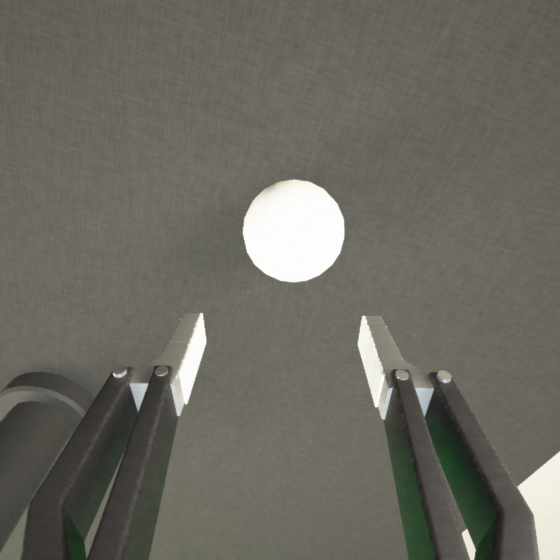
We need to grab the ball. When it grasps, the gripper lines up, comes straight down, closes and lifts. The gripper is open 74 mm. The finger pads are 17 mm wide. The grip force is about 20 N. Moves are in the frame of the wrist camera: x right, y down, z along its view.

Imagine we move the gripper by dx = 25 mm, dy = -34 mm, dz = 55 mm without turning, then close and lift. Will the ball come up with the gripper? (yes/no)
no

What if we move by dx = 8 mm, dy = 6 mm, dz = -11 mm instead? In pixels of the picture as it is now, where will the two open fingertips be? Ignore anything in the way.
(217, 345) and (383, 348)

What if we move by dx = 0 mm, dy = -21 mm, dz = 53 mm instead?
(223, 282) and (340, 284)

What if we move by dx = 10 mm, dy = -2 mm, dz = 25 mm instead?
(233, 318) and (368, 320)

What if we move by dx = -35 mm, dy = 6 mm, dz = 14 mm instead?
(141, 335) and (285, 337)

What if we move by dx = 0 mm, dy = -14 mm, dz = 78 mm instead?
(229, 292) and (333, 294)

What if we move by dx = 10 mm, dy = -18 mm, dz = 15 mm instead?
(229, 289) and (372, 291)
